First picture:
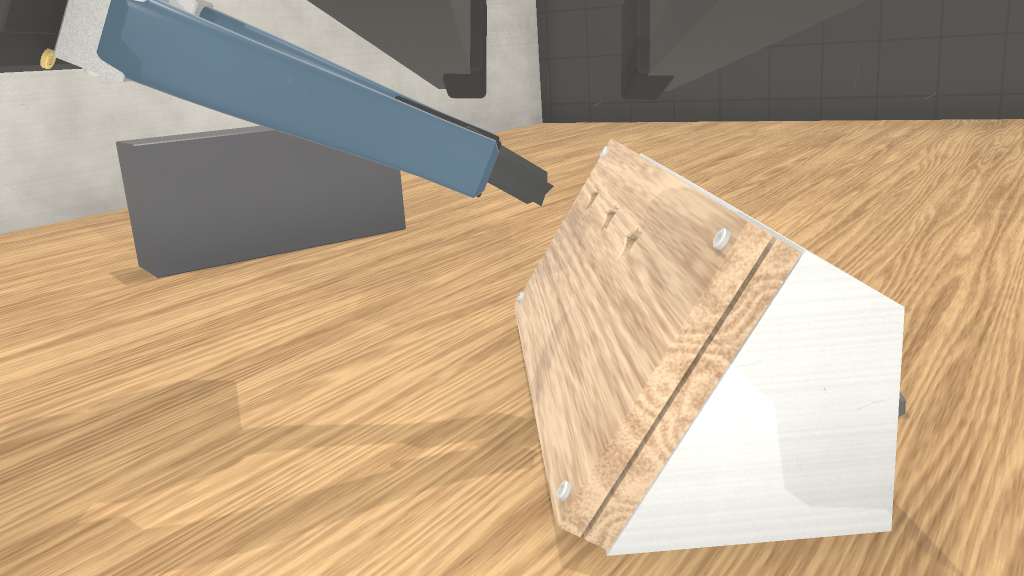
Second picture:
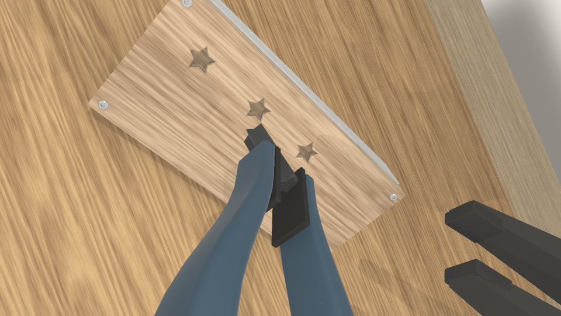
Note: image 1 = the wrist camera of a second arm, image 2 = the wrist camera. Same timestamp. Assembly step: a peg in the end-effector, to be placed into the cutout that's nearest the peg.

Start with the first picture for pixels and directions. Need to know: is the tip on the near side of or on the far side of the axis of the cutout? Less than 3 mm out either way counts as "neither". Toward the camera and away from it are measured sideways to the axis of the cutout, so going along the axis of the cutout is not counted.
neither
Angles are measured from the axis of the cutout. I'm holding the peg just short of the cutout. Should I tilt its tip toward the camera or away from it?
Toward the camera.
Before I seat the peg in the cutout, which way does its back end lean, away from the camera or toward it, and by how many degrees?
Toward the camera, by 27 degrees.
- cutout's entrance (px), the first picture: [608, 217]
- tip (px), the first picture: [541, 190]
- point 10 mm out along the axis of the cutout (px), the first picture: [581, 201]
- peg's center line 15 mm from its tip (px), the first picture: [505, 170]
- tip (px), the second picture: [254, 133]
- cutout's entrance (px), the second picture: [257, 110]
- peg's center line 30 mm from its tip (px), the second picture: [284, 180]
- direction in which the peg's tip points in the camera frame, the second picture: [-0.43, -0.66, 0.61]
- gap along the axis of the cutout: 22.4 mm
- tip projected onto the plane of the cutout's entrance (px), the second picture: [253, 114]
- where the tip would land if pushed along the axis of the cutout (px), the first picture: [603, 225]
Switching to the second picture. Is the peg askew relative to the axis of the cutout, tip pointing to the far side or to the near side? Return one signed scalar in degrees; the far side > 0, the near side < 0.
-18
